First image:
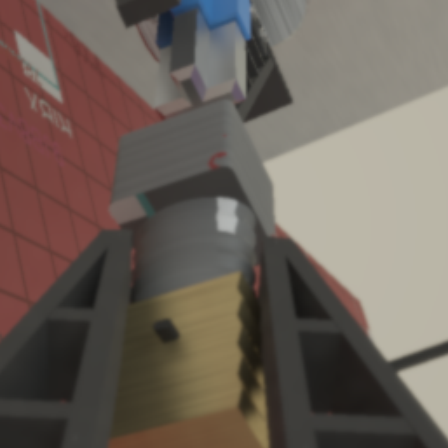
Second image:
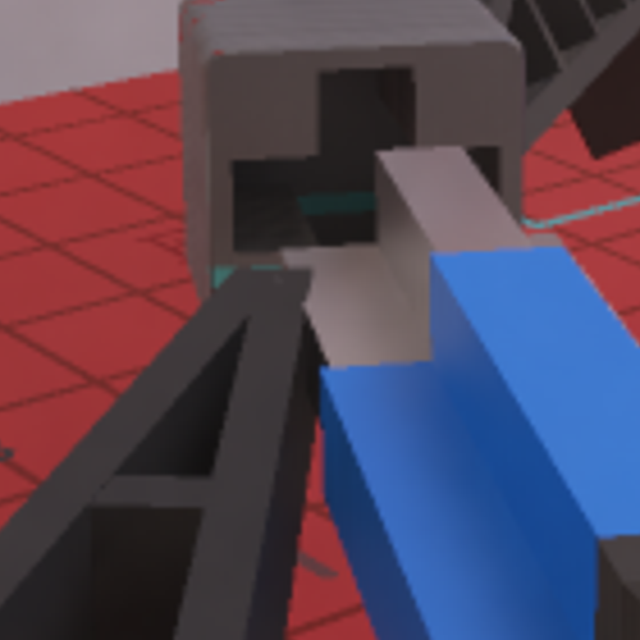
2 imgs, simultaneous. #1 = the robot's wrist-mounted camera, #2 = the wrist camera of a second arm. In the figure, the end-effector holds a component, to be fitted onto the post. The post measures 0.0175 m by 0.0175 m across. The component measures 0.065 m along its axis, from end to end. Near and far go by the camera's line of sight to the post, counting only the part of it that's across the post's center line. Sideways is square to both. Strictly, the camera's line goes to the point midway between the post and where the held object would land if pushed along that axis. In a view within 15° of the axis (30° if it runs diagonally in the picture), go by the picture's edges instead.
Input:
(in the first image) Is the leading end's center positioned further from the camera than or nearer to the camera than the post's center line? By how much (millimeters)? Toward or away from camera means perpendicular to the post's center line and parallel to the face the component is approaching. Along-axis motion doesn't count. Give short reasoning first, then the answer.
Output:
The first image: leading end at (197, 163), post at (199, 108)
The second image: leading end at (367, 200), post at (415, 274)
Let g be the gap along the axis, d the offset away from the first image's camera, and s the offset to the right in the first image
s ≈ 0.0 mm
In the first image it looks 10.1 mm out along the axis: 0.56 g + 0.83 d = 10.1
In the second image it looks -0.3 mm across the axis (right is positive): -1.0 d + 0.03 s = -0.3
Solving: g = 17.6 mm, d = 0.3 mm
=> further, 0.3 mm

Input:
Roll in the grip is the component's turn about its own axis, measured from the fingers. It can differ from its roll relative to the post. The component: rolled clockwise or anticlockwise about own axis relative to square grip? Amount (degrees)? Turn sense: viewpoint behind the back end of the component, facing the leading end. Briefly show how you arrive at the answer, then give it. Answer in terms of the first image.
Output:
Across its leading end, its midline runs from (142, 181) to (254, 144)
Square in the fingers, that would run from (136, 160) to (258, 166)
So it's rolled about 26° anticlockwise
=> anticlockwise, 26 degrees

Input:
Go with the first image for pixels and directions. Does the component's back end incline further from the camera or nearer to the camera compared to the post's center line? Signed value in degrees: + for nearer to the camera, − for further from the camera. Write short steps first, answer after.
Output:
Leading end at (197, 163)
50 mm back along its center line: (188, 369)
If it were straight, that would be at (188, 369)
The difference has a component of 0.2 px further from the camera
At about 4.56 px/mm, that's 0.2 / 4.56 = 0.0 mm
Its back end leans asin(0.0 / 50) = 0° that way
=> 0

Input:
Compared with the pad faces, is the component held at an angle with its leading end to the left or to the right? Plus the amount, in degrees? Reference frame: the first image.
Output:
0 degrees
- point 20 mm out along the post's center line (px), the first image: (197, 170)
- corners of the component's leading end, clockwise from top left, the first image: (115, 136), (230, 96), (276, 189), (167, 223)
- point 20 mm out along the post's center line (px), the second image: (366, 187)
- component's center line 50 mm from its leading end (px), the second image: (278, 39)
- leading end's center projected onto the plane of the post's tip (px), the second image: (410, 277)
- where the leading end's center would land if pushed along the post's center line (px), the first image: (199, 109)
